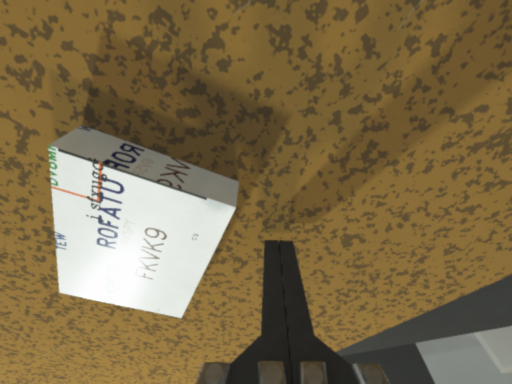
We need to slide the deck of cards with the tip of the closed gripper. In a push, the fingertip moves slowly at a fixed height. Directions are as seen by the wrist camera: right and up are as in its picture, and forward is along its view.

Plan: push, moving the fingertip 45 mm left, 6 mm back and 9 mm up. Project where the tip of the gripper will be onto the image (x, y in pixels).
(171, 232)

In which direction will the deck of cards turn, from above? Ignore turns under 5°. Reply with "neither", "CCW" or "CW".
CCW
